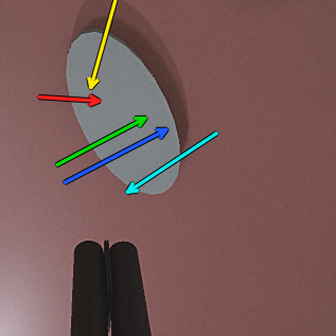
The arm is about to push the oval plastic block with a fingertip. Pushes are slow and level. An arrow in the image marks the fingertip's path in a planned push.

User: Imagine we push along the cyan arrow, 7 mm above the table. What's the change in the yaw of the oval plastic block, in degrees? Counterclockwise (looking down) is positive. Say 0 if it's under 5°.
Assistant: -36
